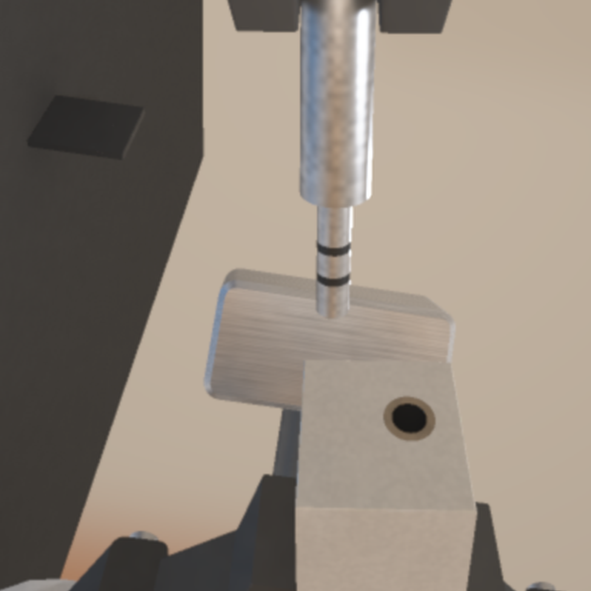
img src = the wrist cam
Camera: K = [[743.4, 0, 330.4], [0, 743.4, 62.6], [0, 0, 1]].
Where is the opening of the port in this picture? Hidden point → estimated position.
(409, 418)
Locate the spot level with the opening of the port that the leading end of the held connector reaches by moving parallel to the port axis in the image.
(331, 396)
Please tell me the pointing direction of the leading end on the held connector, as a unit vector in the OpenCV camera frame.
[-0.02, 0.96, 0.28]
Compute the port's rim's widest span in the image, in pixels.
36
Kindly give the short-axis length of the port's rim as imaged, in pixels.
30
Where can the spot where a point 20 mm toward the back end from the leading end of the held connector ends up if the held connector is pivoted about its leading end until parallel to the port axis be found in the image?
(334, 150)
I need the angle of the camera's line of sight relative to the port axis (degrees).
40
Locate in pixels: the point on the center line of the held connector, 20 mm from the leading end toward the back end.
(335, 136)
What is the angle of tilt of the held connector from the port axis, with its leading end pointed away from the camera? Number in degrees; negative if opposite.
-9
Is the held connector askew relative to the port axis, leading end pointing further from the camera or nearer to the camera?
Nearer
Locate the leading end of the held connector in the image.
(332, 312)
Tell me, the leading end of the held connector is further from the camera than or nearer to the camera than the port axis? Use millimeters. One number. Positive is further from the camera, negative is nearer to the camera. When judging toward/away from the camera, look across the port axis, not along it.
2
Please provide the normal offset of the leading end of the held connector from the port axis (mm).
9
